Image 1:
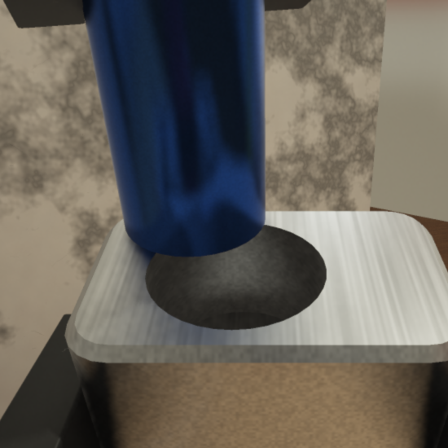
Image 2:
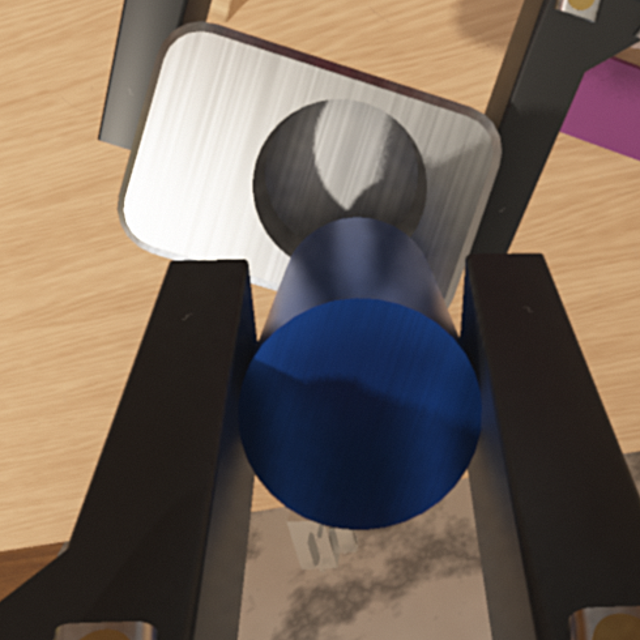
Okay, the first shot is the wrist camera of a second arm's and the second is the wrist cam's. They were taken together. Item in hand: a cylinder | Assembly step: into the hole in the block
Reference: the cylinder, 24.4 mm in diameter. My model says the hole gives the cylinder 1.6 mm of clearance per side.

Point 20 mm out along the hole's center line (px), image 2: (337, 204)
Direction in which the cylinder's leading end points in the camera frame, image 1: [0.00, 0.78, 0.62]

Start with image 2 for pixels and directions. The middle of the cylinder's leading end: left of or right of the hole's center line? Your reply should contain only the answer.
Right
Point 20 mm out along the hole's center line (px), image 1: (230, 144)
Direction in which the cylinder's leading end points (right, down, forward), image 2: [-0.03, -0.17, 0.99]
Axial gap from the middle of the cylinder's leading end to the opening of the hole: 0.2 mm

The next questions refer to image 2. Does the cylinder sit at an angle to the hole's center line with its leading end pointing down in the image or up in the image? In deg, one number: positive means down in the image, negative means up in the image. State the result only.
0

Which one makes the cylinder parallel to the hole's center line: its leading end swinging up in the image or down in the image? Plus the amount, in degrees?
0 degrees
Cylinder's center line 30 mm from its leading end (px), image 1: (177, 31)
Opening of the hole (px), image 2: (339, 187)
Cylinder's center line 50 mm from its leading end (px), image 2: (360, 406)
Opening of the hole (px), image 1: (236, 269)
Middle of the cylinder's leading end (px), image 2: (358, 292)
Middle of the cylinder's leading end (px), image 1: (195, 217)

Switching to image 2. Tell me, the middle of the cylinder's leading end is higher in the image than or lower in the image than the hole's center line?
Lower

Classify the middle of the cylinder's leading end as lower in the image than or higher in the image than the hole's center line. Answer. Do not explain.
Lower
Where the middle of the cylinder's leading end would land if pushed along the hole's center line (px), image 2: (358, 292)
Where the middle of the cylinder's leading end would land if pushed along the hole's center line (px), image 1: (196, 218)

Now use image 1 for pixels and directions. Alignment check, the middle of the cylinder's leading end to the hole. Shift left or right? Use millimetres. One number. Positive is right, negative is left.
6.0

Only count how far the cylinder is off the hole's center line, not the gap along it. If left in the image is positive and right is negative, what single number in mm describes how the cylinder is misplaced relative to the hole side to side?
+6.0 mm
